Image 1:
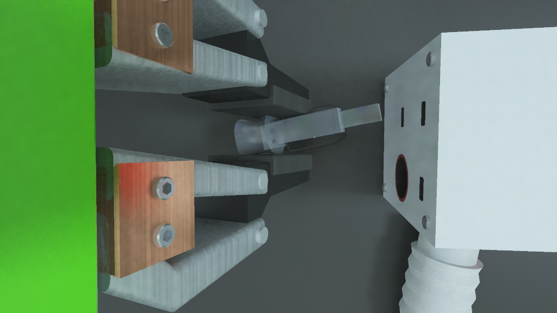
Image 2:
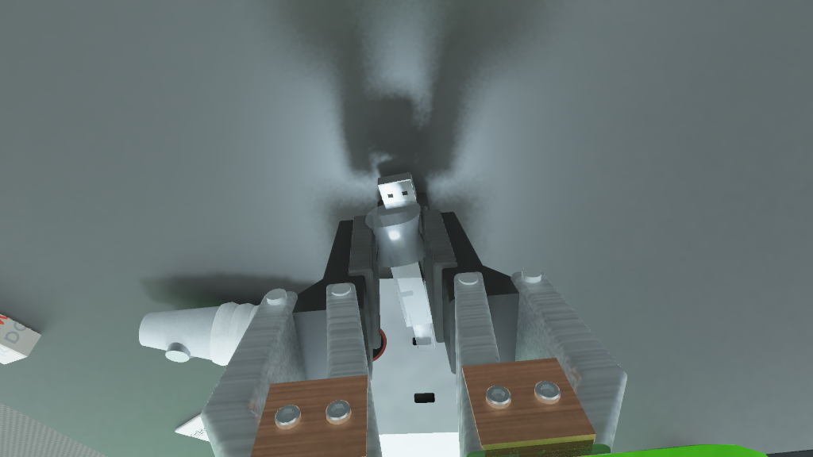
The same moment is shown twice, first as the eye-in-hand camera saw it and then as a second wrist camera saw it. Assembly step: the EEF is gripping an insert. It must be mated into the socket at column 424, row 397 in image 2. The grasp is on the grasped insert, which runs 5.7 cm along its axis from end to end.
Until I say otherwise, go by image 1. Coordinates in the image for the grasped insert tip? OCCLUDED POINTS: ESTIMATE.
[380, 111]

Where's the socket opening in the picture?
[423, 113]

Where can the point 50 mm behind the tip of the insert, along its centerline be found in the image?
[259, 136]

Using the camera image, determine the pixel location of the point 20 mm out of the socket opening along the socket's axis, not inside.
[356, 114]

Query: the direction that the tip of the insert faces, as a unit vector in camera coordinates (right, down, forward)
[0.89, -0.15, -0.43]

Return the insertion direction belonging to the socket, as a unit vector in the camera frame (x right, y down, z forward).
[0.99, 0.00, -0.13]

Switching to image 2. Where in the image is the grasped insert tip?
[427, 348]

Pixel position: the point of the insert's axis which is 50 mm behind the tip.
[397, 232]

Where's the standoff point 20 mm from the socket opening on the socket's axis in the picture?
[424, 371]

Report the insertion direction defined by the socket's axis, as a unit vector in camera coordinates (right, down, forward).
[0.03, 0.71, 0.71]

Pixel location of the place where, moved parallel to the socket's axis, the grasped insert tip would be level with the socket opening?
[427, 362]

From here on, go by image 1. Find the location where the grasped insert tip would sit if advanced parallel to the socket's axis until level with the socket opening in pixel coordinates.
[409, 111]

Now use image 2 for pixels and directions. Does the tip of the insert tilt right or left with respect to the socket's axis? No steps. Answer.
right

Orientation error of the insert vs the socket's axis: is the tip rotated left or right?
right

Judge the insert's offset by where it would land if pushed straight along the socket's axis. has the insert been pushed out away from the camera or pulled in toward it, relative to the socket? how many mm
pushed out away from the camera, 14.1 mm

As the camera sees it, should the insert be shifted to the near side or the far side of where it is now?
the near side

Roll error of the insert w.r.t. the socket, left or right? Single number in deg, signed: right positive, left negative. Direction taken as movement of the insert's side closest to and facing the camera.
0

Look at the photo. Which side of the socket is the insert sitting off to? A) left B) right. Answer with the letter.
B

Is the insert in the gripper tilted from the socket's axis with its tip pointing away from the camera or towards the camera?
towards

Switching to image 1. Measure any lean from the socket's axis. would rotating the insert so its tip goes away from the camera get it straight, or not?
yes

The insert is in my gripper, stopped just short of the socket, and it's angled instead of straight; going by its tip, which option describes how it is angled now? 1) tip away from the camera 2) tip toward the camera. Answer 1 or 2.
2
